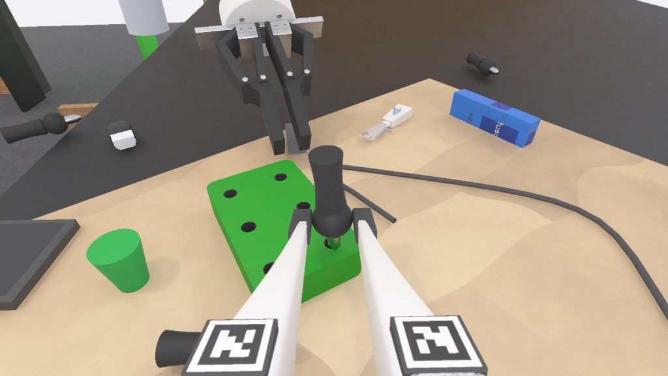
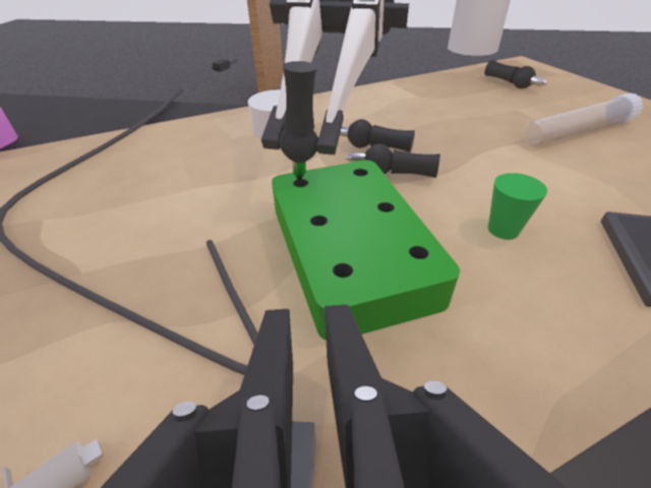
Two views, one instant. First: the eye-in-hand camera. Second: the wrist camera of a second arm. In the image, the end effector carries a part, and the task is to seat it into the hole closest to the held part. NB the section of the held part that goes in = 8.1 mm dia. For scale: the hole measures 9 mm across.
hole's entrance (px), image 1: (331, 242)
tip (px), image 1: (335, 247)
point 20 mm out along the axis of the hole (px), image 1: (331, 217)
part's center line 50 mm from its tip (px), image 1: (328, 179)
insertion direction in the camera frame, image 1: [0.01, 0.79, 0.62]
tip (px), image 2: (299, 178)
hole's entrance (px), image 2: (300, 183)
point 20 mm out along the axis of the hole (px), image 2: (298, 152)
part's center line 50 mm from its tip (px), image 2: (299, 95)
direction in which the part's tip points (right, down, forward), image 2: [-0.05, 0.74, 0.67]
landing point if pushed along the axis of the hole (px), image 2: (299, 178)
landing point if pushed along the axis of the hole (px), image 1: (335, 248)

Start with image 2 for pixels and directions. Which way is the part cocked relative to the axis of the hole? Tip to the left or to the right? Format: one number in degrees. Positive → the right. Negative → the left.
-3.6

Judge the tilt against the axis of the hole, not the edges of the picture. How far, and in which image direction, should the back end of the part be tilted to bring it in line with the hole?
3.6° to the left

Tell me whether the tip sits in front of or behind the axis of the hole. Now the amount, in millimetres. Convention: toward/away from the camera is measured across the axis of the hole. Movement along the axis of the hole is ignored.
behind, 5 mm

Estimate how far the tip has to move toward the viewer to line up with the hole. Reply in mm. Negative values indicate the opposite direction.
5

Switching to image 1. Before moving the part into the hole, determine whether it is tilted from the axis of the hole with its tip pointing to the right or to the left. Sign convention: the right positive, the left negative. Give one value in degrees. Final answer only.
3.7

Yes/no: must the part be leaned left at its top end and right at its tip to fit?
no
